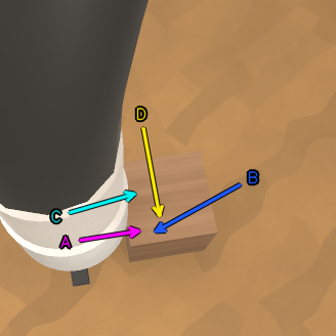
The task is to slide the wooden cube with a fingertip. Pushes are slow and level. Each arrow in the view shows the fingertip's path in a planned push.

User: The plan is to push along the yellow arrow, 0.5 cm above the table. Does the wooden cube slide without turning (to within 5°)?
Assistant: Yes.
